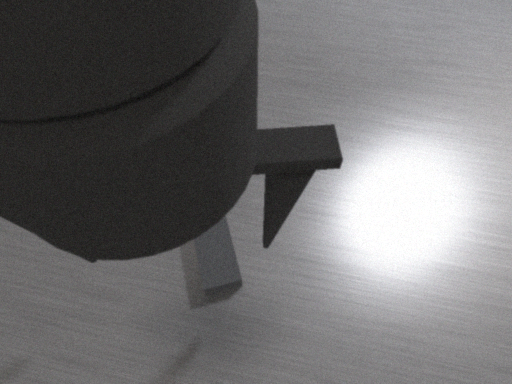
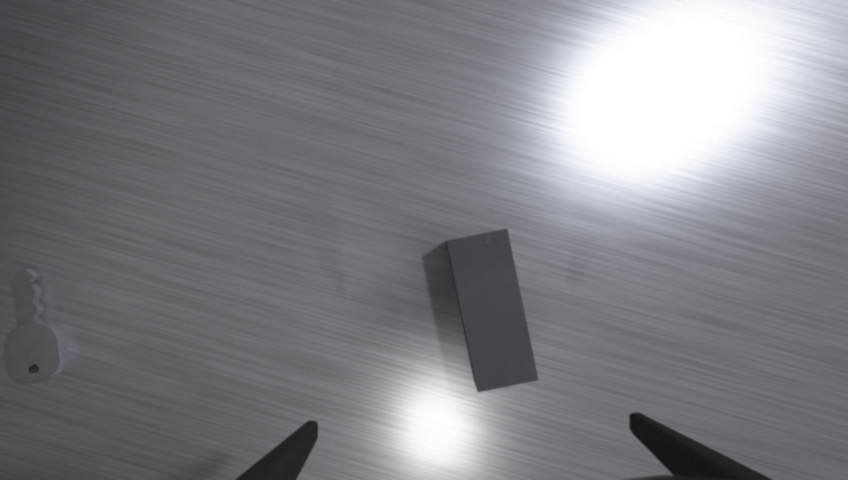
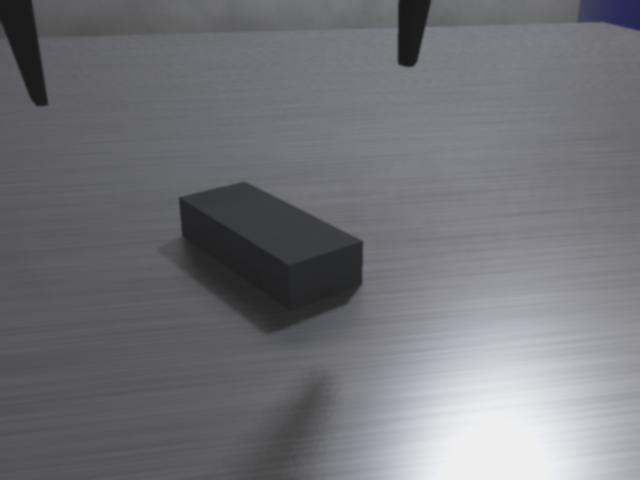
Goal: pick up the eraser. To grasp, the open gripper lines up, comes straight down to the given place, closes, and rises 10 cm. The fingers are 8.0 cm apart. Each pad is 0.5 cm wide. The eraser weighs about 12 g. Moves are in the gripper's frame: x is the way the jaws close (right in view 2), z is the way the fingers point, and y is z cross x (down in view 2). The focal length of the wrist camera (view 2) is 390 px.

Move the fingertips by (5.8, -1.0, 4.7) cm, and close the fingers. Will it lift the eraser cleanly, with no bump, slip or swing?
No.
